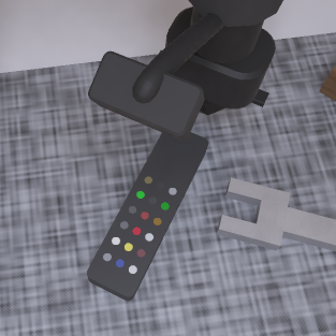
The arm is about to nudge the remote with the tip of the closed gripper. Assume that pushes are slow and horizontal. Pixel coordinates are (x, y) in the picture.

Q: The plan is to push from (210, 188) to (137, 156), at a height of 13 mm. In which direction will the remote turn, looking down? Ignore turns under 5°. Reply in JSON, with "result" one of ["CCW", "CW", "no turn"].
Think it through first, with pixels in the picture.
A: In the picture, it goes mostly left.
The center of mass is at (150, 207).
The push's line passes above the center of mass.
Pushing left, above the center of mass, turns it counterclockwise.
Answer: {"result": "CCW"}
